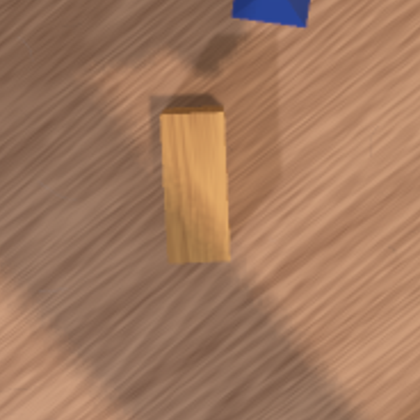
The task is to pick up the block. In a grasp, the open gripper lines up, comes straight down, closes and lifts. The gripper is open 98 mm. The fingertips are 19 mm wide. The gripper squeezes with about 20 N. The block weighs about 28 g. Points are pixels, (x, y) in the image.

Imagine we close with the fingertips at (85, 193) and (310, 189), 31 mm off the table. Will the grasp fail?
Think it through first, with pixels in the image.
Way in: clear.
Between the pads: nothing. They close 6 mm short of it.
Answer: Yes
